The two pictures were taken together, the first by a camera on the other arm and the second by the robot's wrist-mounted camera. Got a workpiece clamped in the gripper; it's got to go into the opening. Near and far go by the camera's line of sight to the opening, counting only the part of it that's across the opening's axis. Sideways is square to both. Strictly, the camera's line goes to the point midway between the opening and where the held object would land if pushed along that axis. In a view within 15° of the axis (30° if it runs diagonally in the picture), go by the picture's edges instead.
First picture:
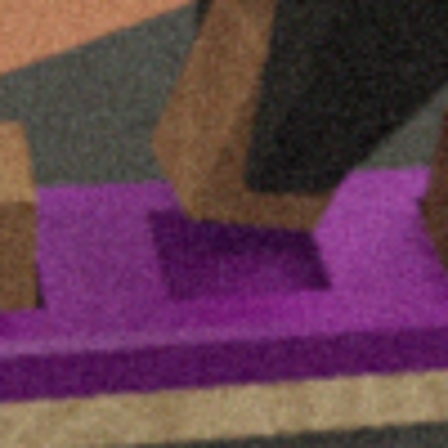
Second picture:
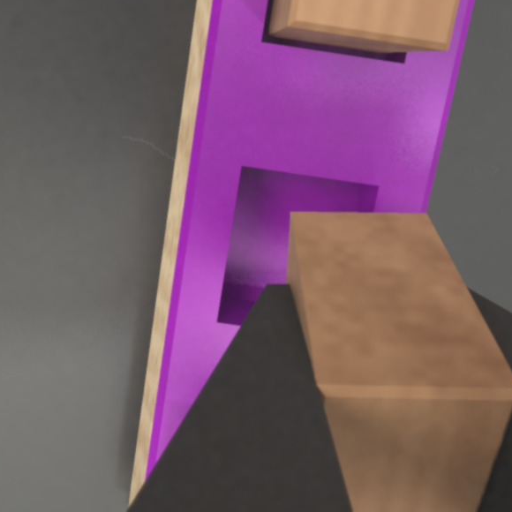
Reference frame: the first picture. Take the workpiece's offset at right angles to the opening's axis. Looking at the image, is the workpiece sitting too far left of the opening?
Yes

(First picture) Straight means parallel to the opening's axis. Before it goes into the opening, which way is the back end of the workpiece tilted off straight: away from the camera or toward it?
The back end is tilted 6° away from the camera.

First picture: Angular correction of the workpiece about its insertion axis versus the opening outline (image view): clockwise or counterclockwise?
clockwise

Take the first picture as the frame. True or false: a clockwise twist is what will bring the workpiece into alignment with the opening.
True

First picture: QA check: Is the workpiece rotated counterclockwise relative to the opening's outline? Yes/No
Yes

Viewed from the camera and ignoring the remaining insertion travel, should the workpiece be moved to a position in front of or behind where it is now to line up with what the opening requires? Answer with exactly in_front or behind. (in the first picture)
in_front

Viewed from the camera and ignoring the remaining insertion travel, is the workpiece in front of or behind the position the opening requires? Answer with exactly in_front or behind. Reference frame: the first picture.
behind

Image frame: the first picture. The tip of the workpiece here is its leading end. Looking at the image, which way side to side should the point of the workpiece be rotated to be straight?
Right

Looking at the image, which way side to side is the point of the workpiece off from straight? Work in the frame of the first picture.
Left
